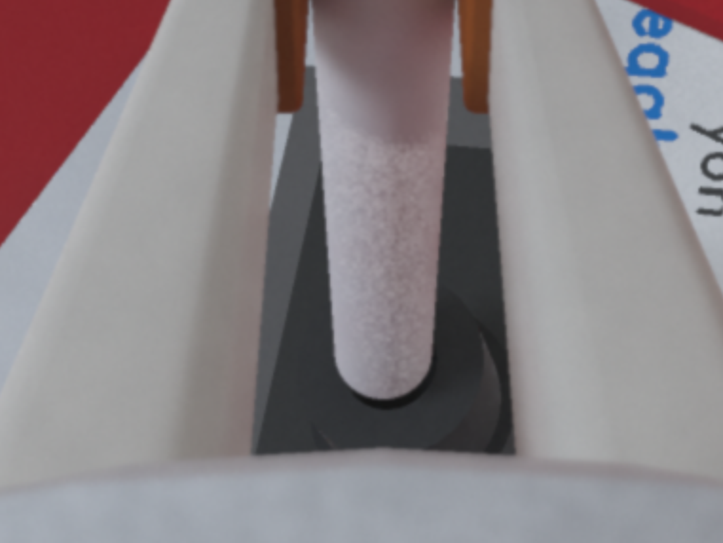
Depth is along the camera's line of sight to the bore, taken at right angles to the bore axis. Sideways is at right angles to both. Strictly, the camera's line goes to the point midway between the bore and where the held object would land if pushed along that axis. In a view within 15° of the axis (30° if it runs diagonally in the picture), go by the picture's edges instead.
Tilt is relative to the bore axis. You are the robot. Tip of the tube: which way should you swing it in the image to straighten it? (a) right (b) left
a
